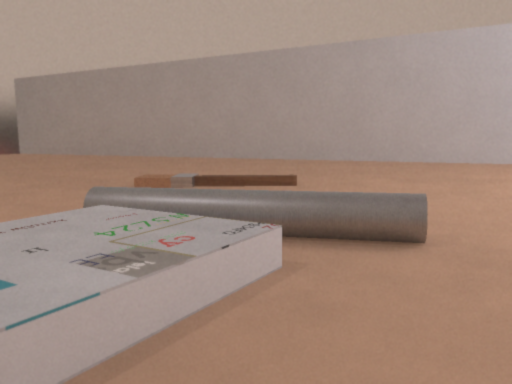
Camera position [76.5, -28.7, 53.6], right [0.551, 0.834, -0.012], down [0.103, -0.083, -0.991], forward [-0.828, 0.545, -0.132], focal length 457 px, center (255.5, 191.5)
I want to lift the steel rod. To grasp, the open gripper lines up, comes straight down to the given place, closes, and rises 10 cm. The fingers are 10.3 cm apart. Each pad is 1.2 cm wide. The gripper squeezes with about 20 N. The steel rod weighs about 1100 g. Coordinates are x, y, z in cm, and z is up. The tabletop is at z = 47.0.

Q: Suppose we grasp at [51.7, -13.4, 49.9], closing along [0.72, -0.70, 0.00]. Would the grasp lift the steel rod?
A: No
